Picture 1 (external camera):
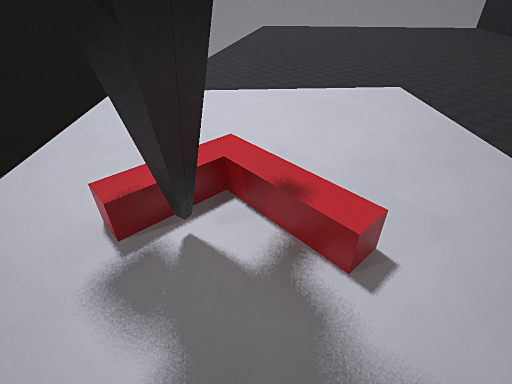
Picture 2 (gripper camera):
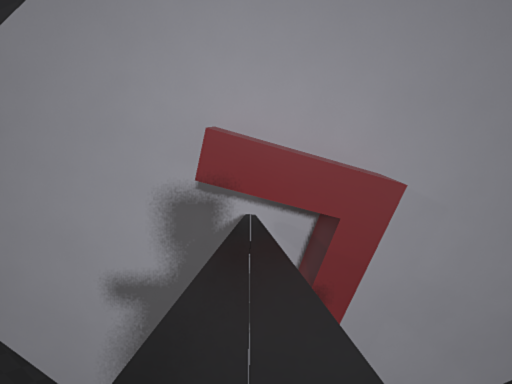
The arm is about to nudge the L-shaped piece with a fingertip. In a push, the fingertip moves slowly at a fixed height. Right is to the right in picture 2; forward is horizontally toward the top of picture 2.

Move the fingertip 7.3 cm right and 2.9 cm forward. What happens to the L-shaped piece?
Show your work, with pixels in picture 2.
The push goes from (250, 219) to (375, 171).
In picture 2, it goes mostly right.
The center of mass is at (310, 234).
The push's line passes above the center of mass.
Pushing right, above the center of mass, turns it clockwise.
Answer: It slides, and turns clockwise by about 35° (seen from above).
